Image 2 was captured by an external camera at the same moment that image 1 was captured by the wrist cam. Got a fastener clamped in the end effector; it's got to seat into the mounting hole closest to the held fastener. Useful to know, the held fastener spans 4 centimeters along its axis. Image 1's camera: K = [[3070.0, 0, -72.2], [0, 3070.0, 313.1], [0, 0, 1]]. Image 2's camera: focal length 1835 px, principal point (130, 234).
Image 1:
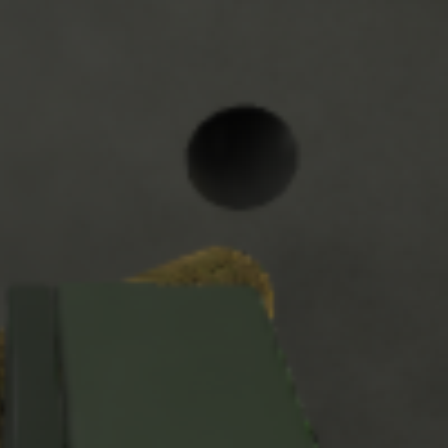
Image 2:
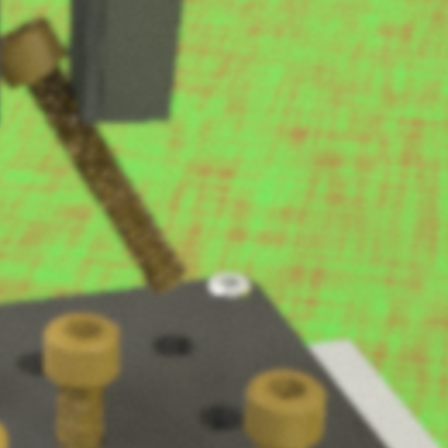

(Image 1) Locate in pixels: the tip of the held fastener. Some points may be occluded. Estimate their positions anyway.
(226, 299)
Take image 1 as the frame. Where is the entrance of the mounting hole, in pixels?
(242, 158)
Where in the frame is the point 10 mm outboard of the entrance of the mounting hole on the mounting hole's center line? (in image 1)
(258, 230)
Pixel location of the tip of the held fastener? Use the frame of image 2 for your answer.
(169, 281)
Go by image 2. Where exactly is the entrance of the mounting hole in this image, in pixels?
(173, 345)
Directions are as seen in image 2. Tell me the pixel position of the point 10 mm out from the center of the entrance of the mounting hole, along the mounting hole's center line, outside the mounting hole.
(176, 283)
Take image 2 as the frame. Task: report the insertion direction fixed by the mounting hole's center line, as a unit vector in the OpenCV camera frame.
[-0.04, 0.89, 0.45]
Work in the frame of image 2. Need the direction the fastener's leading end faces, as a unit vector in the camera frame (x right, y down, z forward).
[0.51, 0.81, 0.30]
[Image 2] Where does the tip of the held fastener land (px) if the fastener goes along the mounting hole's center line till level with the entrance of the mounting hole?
(165, 358)
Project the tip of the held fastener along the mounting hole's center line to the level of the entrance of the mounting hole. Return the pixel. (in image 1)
(208, 209)
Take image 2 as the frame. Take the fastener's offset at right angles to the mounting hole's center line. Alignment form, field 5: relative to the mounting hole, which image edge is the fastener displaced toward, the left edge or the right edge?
Left edge
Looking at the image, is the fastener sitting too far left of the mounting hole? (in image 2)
Yes
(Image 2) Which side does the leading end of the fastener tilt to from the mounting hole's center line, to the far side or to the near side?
near side
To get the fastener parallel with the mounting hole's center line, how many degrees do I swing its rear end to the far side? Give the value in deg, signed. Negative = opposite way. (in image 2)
-5
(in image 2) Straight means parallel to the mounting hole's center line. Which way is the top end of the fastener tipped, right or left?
It's tipped left.
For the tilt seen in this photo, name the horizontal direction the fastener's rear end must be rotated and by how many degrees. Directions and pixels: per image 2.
Right, 33°
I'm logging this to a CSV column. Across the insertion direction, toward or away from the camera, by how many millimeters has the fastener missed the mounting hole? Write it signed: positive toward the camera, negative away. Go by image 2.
3.5
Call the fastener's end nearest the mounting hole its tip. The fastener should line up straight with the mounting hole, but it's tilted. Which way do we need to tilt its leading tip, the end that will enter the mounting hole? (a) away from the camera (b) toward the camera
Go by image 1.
b
